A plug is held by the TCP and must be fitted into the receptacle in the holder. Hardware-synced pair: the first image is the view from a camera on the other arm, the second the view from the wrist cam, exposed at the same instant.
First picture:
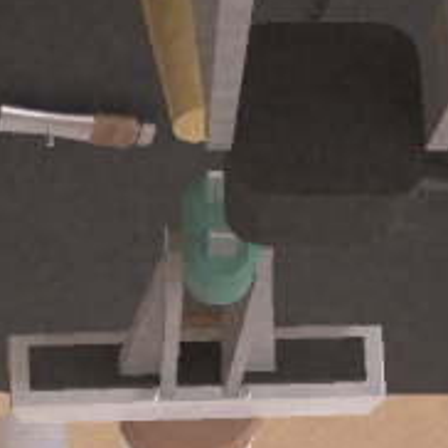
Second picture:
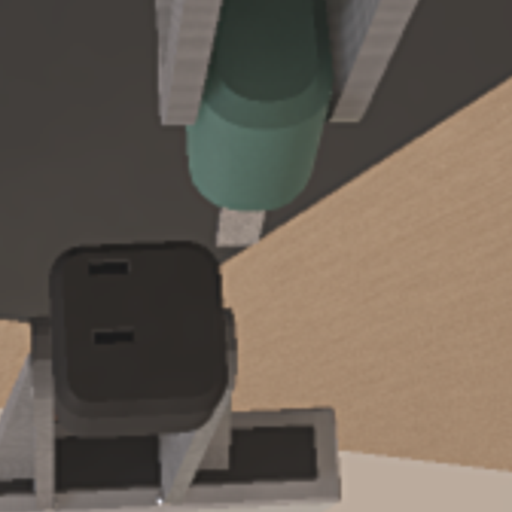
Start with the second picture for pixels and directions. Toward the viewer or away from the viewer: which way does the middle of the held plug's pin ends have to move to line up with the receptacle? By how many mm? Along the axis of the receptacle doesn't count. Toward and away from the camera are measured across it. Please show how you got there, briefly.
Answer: The second picture: leading end at (234, 206), receptacle at (111, 301)
The first picture: leading end at (223, 202), receptacle at (333, 149)
Let g be the gap along the axis, d the offset away from the second picture's camera, and s the offset to the right in the second picture
s ≈ 15.6 mm
In the second picture it looks 17.1 mm out along the axis: 0.32 g + 0.94 d - 0.11 s = 17.1
In the first picture it looks 16.1 mm out along the axis: 0.56 g - 0.67 d + 0.49 s = 16.1
Solving: g = 27.7 mm, d = 10.6 mm
So: toward, 10.6 mm
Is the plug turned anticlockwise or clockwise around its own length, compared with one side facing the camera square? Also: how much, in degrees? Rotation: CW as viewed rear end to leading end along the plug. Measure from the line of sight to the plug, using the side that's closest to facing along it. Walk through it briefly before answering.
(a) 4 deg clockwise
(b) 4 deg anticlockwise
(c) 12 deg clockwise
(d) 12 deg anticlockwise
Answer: Across its leading end, its midline runs from (213, 207) to (254, 206)
Square to the camera, that would run from (214, 204) to (254, 209)
So it's rolled about 12° anticlockwise
So: d
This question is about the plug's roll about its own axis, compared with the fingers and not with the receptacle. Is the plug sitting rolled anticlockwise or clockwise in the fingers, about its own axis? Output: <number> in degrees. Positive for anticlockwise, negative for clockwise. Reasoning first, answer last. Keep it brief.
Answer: Across its leading end, its midline runs from (213, 207) to (254, 206)
Square in the fingers, that would run from (213, 207) to (254, 206)
So it's rolled about 0°
So: 0
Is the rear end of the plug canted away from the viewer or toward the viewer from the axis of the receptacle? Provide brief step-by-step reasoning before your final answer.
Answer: Leading end at (234, 206)
30 mm back along its center line: (255, 74)
If it were straight, that would be at (268, 116)
The difference has a component of 40.0 px away from the viewer
At about 7.19 px/mm, that's 40.0 / 7.19 = 5.6 mm
Its rear end leans asin(5.6 / 30) = 11° that way, so its leading end points toward the viewer
So: away
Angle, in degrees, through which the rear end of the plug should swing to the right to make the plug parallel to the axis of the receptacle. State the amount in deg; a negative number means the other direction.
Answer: 6
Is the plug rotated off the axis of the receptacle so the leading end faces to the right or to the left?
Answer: right
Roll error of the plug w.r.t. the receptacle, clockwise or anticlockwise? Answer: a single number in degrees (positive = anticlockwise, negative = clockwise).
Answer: -2
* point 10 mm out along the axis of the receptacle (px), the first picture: (324, 178)
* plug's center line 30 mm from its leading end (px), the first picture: (218, 241)
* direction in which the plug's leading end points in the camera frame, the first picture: [-0.04, -0.05, -1.00]
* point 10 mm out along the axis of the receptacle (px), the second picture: (114, 282)
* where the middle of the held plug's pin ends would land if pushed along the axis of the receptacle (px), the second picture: (210, 268)
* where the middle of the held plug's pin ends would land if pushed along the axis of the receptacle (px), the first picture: (233, 124)
